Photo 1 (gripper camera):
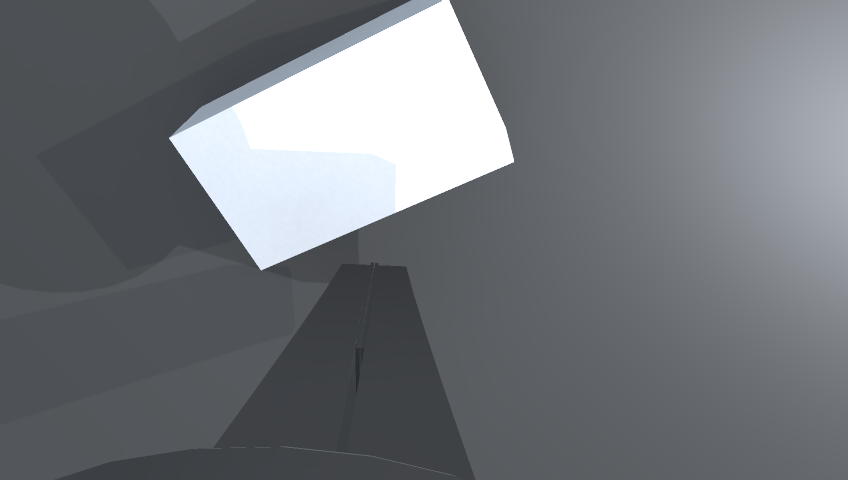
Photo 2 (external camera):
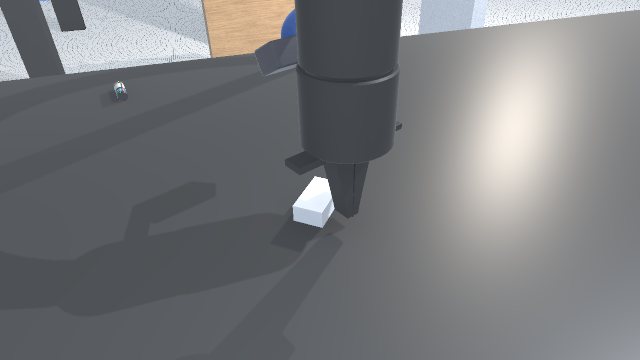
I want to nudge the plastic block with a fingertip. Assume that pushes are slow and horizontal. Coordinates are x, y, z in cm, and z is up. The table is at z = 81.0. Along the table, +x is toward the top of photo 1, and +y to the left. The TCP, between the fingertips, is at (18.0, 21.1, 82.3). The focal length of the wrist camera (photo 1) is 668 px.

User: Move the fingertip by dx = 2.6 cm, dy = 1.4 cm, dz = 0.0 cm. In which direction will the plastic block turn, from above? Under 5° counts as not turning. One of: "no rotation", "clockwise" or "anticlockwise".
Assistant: clockwise

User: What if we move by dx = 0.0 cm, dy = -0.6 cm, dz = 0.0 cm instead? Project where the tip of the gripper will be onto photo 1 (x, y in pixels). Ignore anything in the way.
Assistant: (404, 300)
